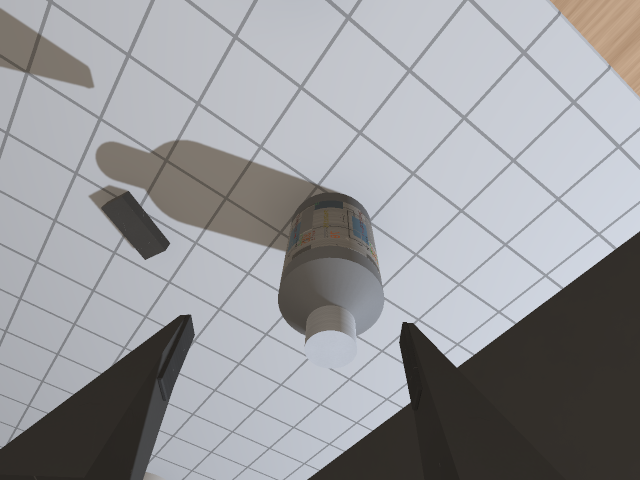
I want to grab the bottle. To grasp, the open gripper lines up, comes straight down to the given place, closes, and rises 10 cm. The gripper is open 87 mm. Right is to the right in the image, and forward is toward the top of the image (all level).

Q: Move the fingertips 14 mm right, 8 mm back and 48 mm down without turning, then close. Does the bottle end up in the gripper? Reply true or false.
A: false

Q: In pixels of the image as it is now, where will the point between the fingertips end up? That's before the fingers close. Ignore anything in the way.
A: (330, 276)

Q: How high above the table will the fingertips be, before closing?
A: 111 mm
